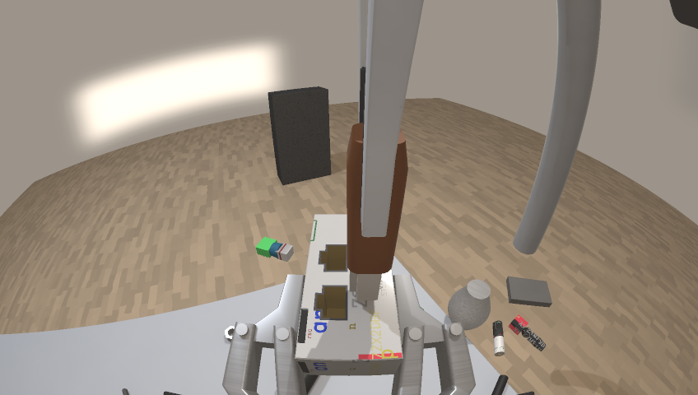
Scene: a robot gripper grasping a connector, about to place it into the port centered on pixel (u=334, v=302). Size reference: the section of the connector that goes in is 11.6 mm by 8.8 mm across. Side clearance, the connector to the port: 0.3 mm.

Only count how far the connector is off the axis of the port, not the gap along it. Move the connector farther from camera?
No
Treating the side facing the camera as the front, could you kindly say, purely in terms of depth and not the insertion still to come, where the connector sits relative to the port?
Behind it
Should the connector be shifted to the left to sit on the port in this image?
Yes
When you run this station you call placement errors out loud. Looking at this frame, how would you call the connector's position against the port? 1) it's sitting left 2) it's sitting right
2
